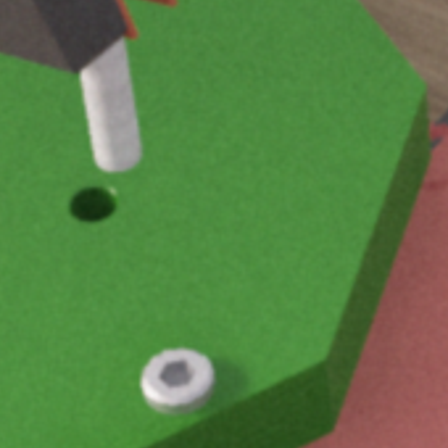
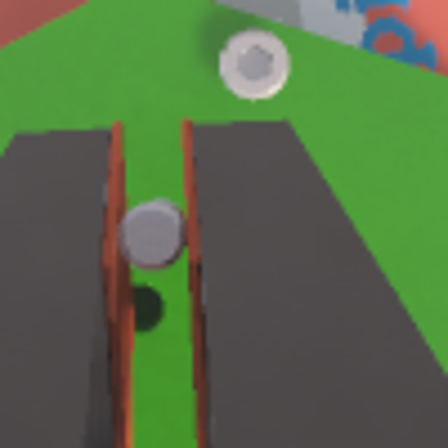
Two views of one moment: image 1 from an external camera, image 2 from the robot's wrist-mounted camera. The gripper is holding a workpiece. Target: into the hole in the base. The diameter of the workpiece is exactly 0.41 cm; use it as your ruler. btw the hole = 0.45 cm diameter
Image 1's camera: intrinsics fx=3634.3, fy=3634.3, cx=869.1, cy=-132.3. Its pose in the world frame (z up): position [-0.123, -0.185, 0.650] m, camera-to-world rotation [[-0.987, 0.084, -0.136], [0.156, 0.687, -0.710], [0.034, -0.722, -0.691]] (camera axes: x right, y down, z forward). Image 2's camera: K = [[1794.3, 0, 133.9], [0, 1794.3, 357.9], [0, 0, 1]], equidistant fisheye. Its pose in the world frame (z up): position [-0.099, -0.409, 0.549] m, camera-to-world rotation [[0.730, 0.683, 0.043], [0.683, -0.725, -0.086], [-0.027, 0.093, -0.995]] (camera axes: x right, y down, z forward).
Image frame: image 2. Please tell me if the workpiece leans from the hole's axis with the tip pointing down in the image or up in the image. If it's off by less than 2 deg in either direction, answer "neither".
neither
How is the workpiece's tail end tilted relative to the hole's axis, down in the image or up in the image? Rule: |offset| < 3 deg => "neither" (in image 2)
neither
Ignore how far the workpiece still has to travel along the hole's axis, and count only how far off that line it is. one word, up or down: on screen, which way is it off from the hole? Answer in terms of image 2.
up
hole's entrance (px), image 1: (93, 203)
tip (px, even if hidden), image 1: (119, 157)
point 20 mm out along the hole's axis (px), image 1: (68, 58)
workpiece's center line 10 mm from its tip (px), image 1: (106, 82)
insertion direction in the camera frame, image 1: [-0.03, 0.72, 0.69]
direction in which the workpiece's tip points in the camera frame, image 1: [-0.03, 0.72, 0.69]
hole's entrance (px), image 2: (139, 308)
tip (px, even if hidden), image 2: (161, 224)
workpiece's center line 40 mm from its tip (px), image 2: (152, 236)
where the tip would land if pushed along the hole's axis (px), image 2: (162, 221)
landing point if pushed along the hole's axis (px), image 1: (135, 257)
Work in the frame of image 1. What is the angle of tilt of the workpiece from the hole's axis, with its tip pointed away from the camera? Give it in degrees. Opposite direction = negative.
0
